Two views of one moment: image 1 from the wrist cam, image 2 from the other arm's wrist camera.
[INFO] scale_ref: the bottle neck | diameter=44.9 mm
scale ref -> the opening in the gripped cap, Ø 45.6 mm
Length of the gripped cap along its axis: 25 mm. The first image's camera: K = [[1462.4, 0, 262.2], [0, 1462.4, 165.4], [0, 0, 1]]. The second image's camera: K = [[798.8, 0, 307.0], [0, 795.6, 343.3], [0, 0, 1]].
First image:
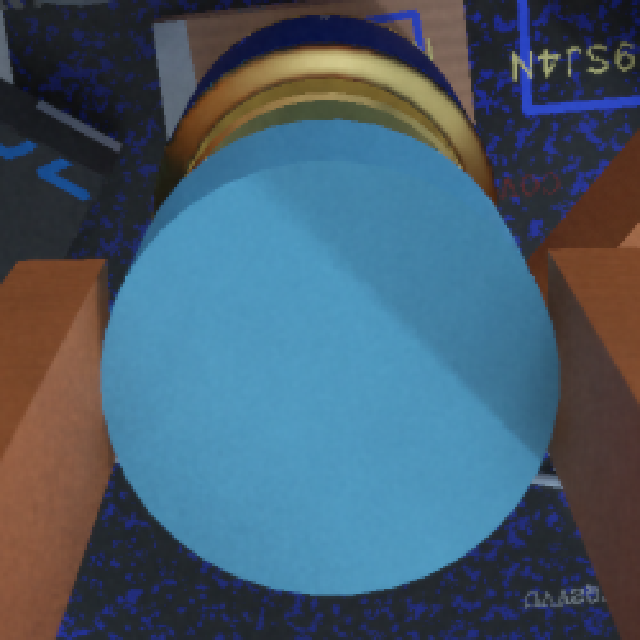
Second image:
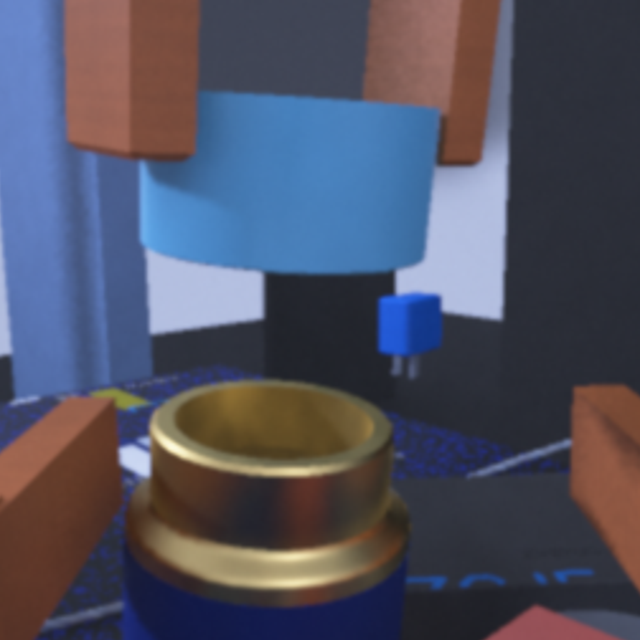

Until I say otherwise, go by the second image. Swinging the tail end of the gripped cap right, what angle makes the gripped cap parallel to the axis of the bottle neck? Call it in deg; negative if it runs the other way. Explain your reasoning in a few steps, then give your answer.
Leading end at [284, 246]
20 mm back along its center line: [290, 128]
If it were straight, that would be at [290, 128]
The difference has a component of 0.0 px left
At about 6.0 px/mm, that's 0.0 / 6.0 = 0.0 mm
Its tail end leans asin(0.0 / 20) = 0° that way
Answer: 0
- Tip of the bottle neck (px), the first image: [325, 247]
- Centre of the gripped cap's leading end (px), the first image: [327, 314]
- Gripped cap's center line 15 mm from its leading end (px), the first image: [328, 355]
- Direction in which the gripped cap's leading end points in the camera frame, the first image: [0.04, -0.21, 0.98]
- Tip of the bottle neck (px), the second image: [274, 418]
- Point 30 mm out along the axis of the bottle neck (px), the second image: [282, 258]
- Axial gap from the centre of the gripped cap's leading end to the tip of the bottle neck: 32.2 mm
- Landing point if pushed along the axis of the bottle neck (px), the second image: [274, 418]
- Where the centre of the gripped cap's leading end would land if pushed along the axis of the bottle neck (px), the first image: [325, 246]
